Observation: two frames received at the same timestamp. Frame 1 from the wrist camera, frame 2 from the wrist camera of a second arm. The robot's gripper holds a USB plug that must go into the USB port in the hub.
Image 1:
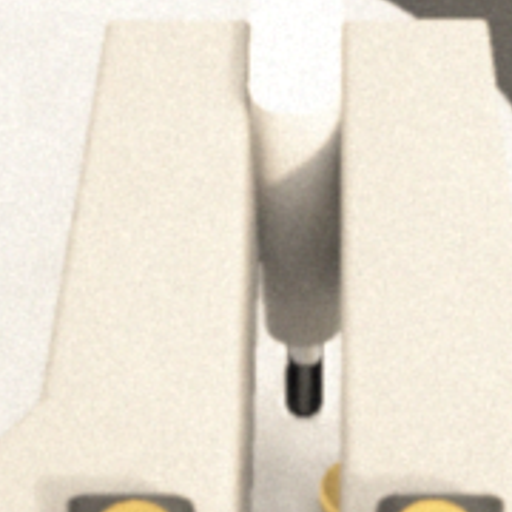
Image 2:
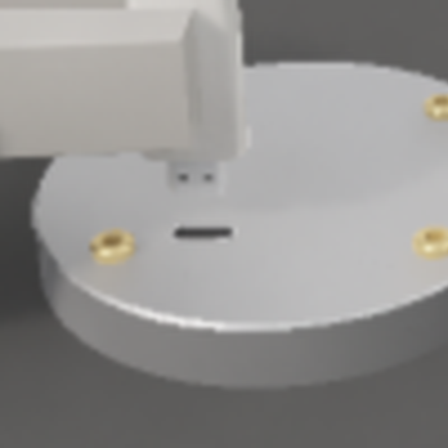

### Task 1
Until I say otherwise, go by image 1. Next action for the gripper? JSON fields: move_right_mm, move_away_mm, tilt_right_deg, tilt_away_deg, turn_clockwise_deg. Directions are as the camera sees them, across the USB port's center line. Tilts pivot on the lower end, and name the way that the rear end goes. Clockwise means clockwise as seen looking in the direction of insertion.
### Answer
{"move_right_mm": -0.3, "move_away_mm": 0.0, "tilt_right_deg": 0, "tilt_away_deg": 0, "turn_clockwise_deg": 0}

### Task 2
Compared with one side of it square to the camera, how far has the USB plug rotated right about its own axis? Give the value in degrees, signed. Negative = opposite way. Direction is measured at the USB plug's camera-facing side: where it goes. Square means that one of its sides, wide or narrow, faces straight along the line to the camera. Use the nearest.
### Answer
-2

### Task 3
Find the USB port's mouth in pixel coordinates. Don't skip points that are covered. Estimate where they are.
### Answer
(304, 372)

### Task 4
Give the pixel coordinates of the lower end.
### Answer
(306, 322)

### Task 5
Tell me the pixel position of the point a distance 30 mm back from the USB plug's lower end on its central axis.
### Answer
(296, 58)

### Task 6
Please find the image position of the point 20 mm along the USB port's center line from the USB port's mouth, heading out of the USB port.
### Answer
(298, 220)

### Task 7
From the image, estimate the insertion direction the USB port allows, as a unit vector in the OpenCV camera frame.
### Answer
[0.00, 0.52, 0.86]

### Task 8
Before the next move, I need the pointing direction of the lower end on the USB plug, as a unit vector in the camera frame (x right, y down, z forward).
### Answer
[0.00, 0.52, 0.86]

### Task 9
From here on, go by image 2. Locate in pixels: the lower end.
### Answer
(198, 192)

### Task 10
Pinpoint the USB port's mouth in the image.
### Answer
(202, 232)

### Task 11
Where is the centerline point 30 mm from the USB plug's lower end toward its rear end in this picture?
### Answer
(182, 6)

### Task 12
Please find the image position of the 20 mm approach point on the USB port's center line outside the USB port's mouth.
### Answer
(192, 113)

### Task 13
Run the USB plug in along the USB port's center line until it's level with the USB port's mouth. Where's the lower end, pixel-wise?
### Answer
(202, 233)

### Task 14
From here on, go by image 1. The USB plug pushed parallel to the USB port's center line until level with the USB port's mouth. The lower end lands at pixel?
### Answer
(308, 372)

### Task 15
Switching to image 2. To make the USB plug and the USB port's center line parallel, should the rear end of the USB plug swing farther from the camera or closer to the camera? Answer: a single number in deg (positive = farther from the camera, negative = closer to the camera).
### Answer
0

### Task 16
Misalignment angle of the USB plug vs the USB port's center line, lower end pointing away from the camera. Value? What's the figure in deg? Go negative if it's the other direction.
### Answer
0
